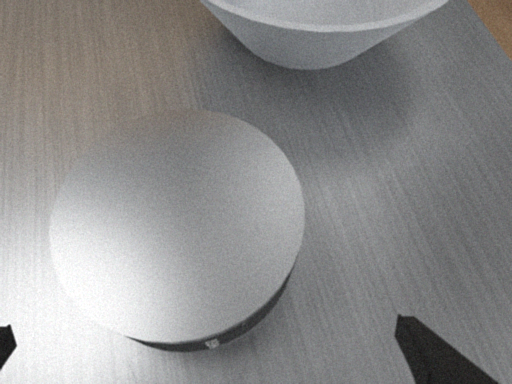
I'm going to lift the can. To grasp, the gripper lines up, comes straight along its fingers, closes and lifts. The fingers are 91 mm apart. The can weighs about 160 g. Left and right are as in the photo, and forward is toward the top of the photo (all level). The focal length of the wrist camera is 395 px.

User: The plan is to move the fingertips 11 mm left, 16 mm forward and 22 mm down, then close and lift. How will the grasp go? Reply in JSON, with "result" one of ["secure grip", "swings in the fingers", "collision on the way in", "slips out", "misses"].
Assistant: {"result": "slips out"}
